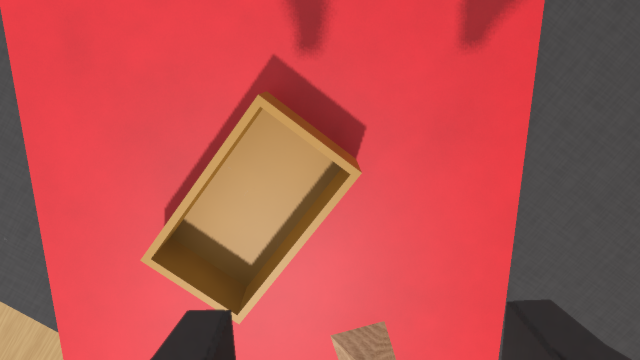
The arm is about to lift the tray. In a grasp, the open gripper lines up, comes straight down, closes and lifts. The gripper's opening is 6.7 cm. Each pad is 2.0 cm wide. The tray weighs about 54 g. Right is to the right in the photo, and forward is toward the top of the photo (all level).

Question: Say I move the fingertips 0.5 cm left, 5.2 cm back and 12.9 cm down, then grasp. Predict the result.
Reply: A finger hits the tray on the way in.

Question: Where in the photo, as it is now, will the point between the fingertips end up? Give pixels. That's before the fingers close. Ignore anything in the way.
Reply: [332, 280]

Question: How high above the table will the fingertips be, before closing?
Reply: 1.6 cm

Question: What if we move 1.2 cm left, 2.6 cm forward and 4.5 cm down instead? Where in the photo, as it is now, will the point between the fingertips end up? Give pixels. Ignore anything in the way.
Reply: [320, 189]

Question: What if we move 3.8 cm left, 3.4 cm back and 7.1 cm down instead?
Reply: [260, 307]
